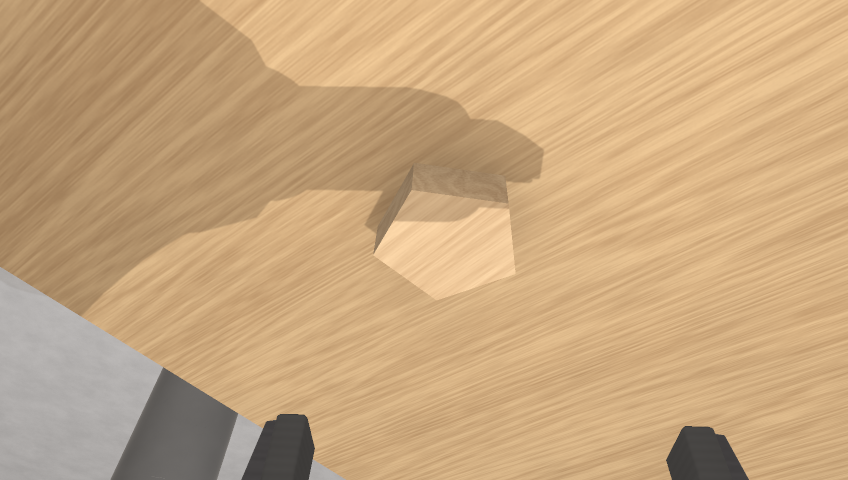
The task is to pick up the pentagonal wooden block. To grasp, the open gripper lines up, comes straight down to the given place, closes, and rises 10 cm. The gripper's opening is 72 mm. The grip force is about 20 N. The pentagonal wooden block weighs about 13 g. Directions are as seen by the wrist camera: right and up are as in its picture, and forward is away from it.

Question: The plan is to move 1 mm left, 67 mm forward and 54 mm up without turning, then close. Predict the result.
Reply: It's held firmly, and lifts cleanly.
